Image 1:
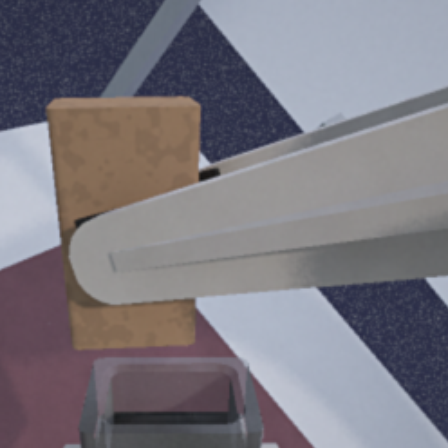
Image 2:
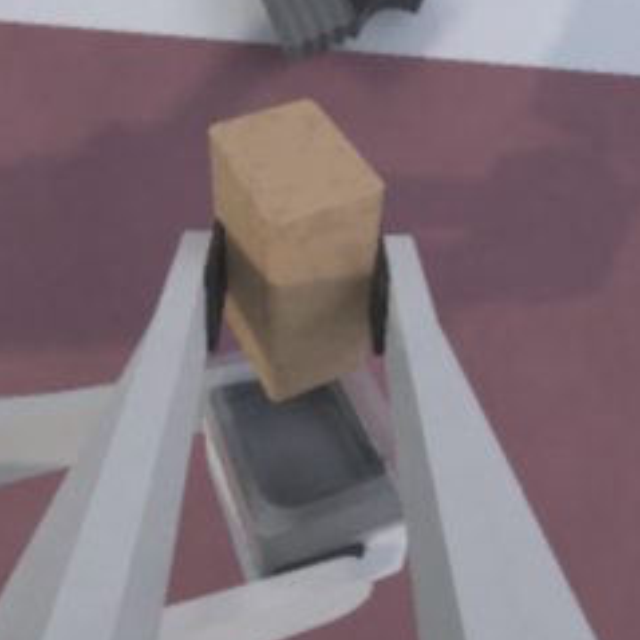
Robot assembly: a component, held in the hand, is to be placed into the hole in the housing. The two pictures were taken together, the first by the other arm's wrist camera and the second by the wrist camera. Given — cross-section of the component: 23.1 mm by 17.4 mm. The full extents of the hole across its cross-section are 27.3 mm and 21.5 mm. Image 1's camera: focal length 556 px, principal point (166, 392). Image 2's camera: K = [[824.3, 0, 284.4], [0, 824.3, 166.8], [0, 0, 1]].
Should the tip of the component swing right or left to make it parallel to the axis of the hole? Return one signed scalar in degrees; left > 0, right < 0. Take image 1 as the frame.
0.0
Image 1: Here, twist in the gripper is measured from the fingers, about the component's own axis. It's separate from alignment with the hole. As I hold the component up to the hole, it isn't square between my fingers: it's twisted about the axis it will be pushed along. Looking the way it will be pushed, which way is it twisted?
Counterclockwise
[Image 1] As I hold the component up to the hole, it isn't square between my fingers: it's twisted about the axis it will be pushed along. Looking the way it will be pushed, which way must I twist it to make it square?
Clockwise
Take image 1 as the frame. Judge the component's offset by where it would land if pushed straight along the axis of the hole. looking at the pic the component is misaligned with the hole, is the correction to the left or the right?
to the right
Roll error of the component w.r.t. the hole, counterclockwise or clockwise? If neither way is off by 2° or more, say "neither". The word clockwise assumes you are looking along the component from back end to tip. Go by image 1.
counterclockwise
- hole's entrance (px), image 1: (170, 391)
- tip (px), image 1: (132, 327)
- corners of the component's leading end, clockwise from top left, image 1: (76, 311), (186, 307), (196, 344), (71, 350)
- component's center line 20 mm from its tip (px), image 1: (128, 225)
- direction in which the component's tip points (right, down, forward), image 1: [0.01, 0.85, 0.53]
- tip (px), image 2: (290, 332)
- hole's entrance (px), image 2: (305, 417)
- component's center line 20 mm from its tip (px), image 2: (291, 252)
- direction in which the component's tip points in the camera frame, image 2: [-0.01, 0.76, 0.65]
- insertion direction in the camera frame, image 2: [-0.01, 0.76, 0.65]
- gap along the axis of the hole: 15.0 mm
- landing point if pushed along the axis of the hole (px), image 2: (289, 384)
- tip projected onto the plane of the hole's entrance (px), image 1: (135, 391)
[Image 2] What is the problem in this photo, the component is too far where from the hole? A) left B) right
A
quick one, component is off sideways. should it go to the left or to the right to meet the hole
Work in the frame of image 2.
to the right
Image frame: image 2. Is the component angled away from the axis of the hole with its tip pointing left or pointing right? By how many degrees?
0.0°
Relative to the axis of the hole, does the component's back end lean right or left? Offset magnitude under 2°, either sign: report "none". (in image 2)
none
